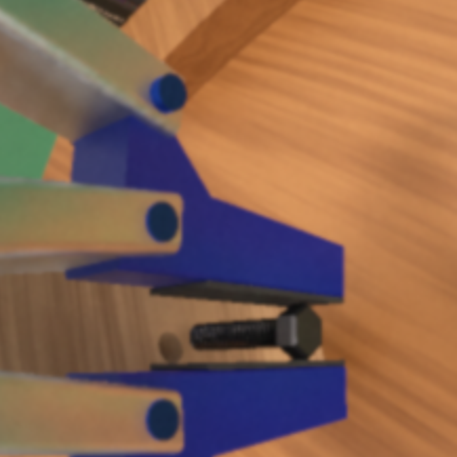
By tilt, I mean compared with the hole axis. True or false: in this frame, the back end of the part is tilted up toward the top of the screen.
False

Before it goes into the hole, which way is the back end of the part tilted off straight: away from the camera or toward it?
The back end is tilted 5.1° toward the camera.

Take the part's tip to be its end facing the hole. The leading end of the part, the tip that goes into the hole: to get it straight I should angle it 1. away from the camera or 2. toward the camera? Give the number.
2
